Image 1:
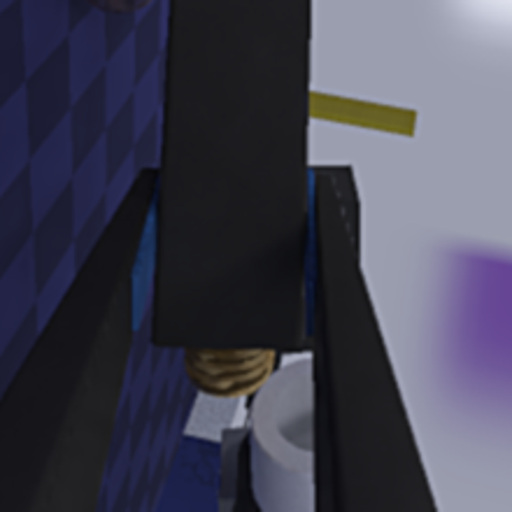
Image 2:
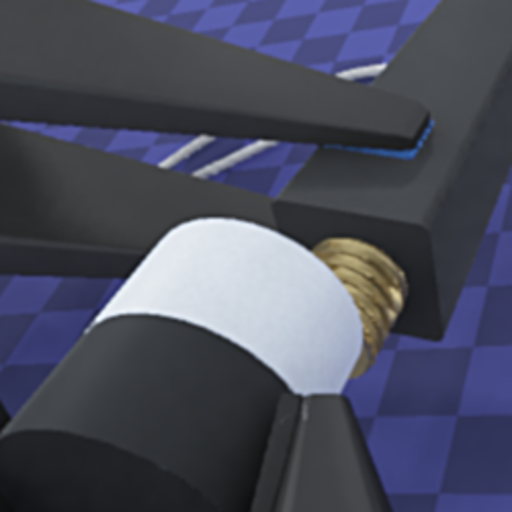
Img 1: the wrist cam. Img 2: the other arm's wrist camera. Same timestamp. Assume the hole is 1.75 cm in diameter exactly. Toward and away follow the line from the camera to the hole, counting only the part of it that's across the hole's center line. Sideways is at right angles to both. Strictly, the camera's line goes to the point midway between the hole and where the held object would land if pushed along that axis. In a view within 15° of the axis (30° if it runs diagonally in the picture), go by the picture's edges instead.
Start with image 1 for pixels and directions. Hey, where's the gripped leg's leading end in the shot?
[228, 367]
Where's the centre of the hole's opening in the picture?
[321, 410]
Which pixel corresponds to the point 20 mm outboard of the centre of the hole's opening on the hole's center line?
[320, 324]
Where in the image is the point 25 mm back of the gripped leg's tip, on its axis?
[233, 246]
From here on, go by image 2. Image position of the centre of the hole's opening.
[259, 306]
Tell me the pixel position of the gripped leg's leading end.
[319, 345]
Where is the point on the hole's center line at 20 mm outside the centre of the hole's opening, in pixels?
[322, 209]
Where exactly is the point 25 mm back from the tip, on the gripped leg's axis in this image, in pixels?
[386, 230]
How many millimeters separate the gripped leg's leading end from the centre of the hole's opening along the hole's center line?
10.3 mm
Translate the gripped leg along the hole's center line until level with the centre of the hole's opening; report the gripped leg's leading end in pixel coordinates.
[290, 399]
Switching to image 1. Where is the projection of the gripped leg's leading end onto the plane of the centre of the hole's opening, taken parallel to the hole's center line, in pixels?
[231, 410]
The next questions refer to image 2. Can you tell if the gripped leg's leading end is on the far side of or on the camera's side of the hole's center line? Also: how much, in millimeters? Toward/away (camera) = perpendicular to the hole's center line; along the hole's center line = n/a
13.7 mm to the far side
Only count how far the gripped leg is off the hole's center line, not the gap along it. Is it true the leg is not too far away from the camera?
No
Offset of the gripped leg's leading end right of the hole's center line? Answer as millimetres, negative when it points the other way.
+9.0
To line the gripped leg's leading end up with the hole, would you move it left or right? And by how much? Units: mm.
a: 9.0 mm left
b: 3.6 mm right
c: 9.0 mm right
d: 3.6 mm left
a
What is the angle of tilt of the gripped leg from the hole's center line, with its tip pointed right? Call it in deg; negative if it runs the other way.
-1
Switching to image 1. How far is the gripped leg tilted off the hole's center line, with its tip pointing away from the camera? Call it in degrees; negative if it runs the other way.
-3
